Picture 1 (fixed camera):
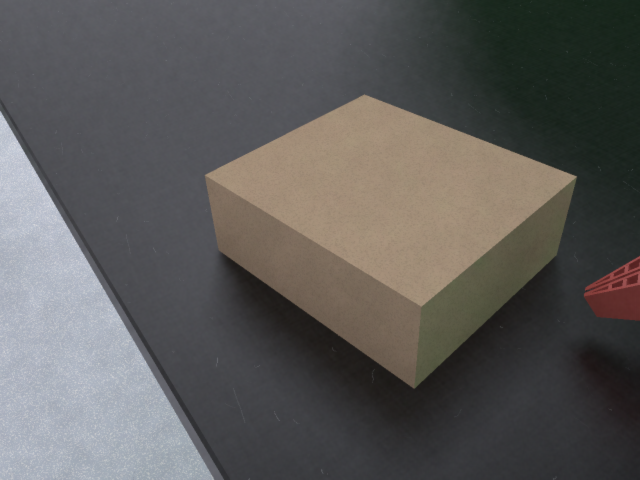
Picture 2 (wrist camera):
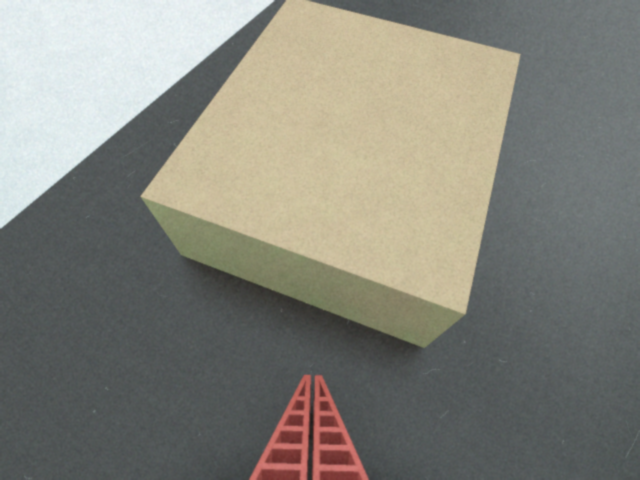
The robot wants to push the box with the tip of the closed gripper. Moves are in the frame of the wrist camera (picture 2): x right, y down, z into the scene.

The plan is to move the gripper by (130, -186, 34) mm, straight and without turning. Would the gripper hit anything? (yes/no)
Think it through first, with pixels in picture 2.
Path of the gripper's tip: (312, 388) to (566, 2)
Height above the table: 18 mm to 78 mm
After 37 mm, a finger hits the box at (370, 301).
Answer: yes
